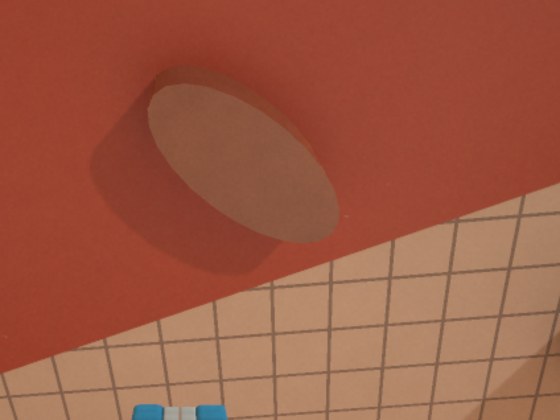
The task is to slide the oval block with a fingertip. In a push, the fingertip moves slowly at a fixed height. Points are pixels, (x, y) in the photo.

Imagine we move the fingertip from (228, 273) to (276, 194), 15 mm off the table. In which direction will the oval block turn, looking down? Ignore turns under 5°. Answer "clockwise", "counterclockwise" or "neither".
counterclockwise
